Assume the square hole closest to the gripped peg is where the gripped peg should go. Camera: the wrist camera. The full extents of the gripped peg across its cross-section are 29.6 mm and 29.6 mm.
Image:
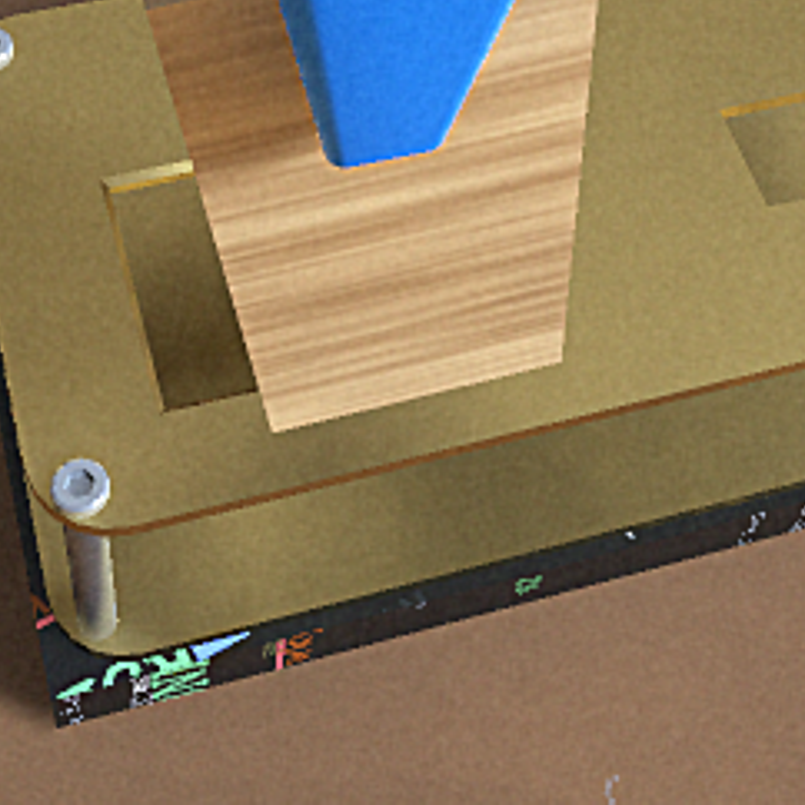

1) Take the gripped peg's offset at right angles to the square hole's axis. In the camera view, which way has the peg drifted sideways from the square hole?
To the right
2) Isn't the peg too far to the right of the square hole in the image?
Yes
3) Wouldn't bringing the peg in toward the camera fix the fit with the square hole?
No
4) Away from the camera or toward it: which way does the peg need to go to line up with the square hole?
away
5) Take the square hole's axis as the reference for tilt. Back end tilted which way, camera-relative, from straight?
Toward the camera.
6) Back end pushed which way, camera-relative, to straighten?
Away from the camera.
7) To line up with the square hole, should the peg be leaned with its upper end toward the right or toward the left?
Its upper end should be leaned toward the right.
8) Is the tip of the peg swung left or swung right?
It's swung right.
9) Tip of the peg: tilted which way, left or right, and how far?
6° to the right
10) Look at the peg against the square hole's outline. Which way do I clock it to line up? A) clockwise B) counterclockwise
B
